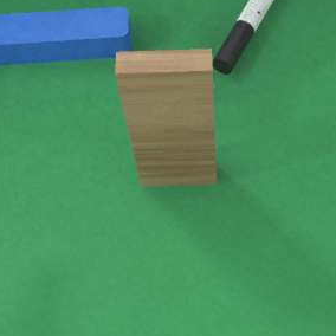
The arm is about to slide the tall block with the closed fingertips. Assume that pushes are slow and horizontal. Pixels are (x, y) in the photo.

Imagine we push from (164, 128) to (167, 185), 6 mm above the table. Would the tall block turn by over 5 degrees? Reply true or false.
true
